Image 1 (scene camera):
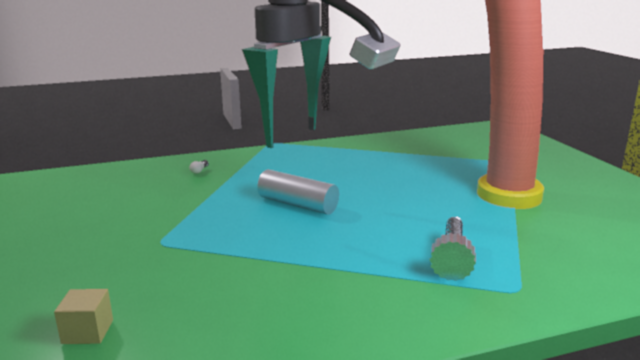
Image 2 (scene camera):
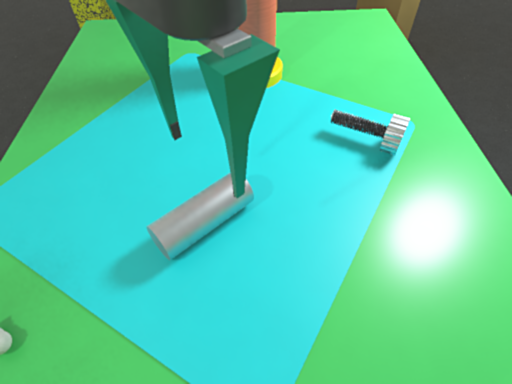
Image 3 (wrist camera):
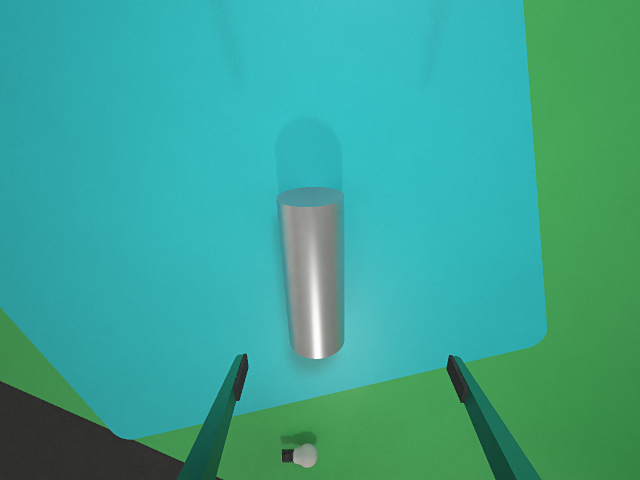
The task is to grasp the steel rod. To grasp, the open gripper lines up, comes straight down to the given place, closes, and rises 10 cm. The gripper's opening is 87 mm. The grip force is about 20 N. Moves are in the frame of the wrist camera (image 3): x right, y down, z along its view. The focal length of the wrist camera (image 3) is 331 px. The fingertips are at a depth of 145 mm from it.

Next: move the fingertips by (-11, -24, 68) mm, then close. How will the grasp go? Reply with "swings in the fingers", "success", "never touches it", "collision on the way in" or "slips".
slips

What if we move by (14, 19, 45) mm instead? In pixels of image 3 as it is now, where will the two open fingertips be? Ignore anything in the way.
(288, 365) and (440, 366)

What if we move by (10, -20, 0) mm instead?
(271, 314) and (470, 315)

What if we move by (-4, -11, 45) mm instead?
(258, 313) and (410, 314)

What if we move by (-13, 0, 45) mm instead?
(241, 331) and (393, 332)
